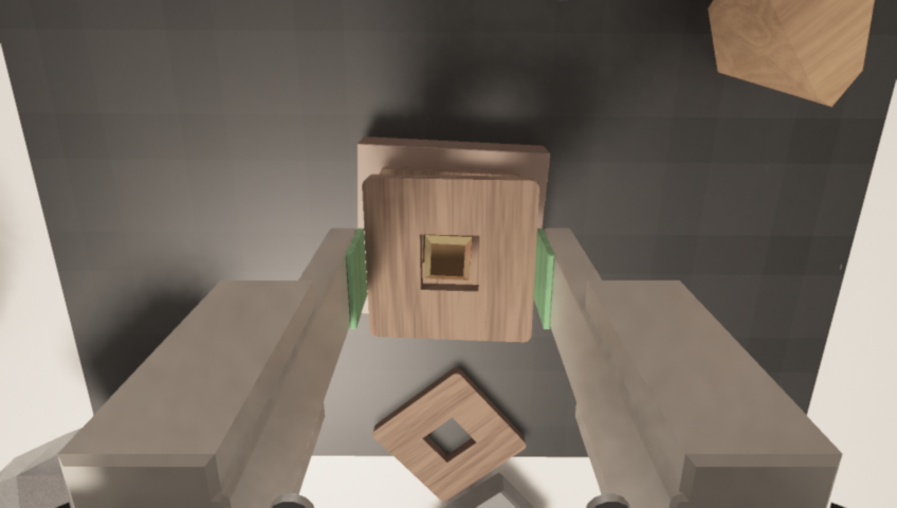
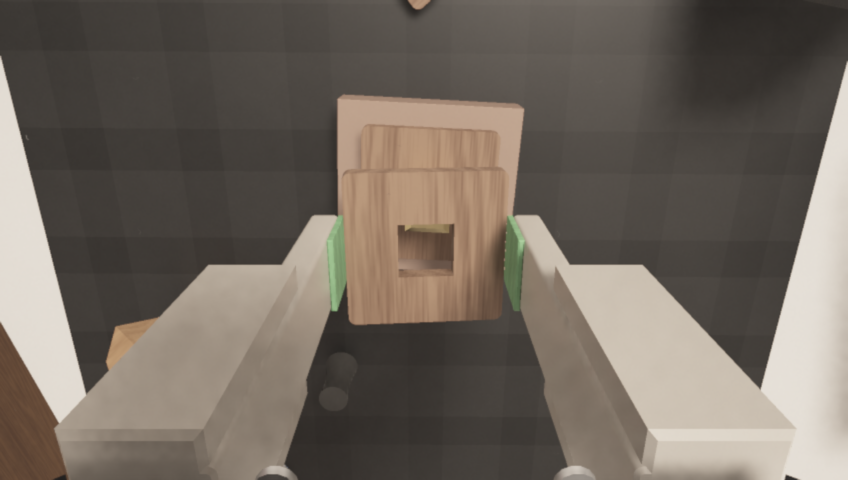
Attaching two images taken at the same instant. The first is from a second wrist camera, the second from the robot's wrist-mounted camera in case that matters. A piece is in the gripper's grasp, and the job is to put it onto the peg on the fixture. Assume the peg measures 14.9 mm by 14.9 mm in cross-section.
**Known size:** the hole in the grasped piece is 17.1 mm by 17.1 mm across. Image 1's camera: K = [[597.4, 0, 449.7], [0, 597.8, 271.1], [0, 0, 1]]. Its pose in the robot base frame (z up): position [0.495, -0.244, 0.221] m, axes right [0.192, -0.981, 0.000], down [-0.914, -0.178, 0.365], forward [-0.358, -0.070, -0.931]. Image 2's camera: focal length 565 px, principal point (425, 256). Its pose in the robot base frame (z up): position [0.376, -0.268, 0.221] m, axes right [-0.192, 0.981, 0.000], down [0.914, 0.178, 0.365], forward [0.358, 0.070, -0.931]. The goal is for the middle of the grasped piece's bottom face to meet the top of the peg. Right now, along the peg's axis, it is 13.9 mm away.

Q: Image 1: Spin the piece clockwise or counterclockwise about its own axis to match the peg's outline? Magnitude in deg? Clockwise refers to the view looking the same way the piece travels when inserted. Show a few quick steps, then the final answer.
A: Across its leading end, its midline runs from (369, 254) to (534, 259)
Matched to the peg, that would run from (369, 250) to (533, 263)
So it's rolled about 3° counterclockwise
Final answer: 3° clockwise
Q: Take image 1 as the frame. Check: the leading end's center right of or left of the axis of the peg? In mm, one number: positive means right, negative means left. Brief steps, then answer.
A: Leading end at (451, 257), peg at (447, 260)
Gap along the axis ≈ 13.9 mm
Pushed straight on, it lands at (451, 242)
Its miss has a component of 3.4 px right
Scale that way ≈ 3.13 px/mm
Offset = 3.4 / 3.13 = 1.1 mm
Final answer: 1.1
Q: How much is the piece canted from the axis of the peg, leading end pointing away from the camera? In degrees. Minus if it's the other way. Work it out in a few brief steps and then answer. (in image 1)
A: If it were straight, the piece would be seen about 20° from end-on
It's seen about 20° from end-on
Its back end leans 20 - 20 = 0°
Final answer: 0
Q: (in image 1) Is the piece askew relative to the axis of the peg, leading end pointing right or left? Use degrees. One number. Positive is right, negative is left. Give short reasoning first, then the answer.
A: Leading end at (451, 257)
10 mm back along its center line: (448, 268)
If it were straight, that would be at (451, 269)
The difference has a component of 2.8 px left
At about 3.57 px/mm, that's 2.8 / 3.57 = 0.8 mm
Its back end leans asin(0.8 / 10) = 5° that way, so its leading end points right
Final answer: 5
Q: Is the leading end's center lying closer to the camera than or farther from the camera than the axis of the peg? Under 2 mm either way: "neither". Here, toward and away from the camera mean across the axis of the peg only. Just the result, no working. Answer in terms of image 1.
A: Closer
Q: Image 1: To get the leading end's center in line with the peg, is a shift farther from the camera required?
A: Yes
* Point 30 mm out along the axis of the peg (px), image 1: (447, 298)
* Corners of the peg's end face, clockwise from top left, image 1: (431, 243), (465, 244), (463, 276), (429, 275)
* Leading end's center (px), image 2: (424, 244)
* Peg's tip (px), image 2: (428, 212)
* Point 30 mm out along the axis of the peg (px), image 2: (428, 243)
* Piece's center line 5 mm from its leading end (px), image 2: (425, 250)
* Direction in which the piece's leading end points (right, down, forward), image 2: [-0.08, -0.37, 0.92]
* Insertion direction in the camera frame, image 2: [0.00, -0.36, 0.93]
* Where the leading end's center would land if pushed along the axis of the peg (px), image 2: (424, 230)
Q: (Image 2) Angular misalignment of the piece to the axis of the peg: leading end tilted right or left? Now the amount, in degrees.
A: 5° left
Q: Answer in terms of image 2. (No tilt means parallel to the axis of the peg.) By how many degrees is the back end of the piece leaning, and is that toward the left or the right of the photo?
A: 5°, toward the right.
